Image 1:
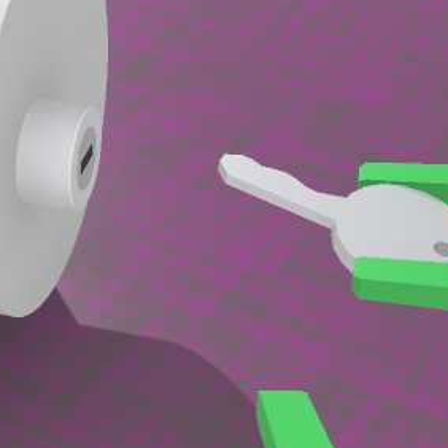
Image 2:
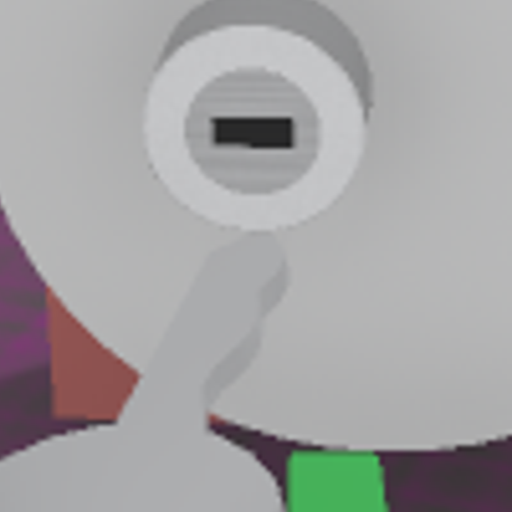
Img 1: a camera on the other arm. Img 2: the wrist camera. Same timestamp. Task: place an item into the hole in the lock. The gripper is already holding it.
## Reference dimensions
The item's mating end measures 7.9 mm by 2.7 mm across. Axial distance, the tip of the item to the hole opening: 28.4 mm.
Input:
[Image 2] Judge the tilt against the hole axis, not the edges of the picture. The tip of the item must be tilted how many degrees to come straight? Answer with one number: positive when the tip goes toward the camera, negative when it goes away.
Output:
-12°
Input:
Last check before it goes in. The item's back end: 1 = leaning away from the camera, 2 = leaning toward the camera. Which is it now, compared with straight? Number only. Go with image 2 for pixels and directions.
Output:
1
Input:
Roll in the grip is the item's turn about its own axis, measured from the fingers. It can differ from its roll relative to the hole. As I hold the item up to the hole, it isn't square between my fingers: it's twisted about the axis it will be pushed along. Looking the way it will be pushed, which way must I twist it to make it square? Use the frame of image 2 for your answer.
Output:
Clockwise
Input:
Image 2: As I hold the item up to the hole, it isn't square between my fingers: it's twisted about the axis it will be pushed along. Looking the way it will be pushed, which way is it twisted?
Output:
Counterclockwise
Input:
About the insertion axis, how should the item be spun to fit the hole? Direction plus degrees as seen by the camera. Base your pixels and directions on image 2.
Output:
CW 6°
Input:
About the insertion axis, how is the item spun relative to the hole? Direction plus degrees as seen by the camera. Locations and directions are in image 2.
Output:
CCW 6°
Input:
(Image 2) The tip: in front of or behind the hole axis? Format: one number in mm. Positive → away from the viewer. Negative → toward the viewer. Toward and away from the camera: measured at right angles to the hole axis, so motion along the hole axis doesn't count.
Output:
-2.2
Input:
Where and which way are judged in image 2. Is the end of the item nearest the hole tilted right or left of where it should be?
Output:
right
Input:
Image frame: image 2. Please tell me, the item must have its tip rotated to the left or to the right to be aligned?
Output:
To the left.
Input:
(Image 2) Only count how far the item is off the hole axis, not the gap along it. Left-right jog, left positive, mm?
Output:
3.6 mm
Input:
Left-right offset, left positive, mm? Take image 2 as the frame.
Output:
-3.6 mm
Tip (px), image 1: [221, 162]
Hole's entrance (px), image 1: [86, 158]
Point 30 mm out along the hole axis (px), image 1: [224, 179]
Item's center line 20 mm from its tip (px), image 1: [309, 199]
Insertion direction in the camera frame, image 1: [-0.95, -0.16, 0.26]
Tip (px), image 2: [265, 247]
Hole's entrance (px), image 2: [252, 132]
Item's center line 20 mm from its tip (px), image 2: [191, 391]
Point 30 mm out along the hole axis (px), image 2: [218, 268]
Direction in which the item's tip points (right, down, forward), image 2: [0.27, -0.52, 0.81]
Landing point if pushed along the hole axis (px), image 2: [291, 120]
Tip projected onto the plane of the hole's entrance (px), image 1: [91, 143]
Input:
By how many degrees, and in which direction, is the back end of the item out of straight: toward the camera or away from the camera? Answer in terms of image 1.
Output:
5°, toward the camera
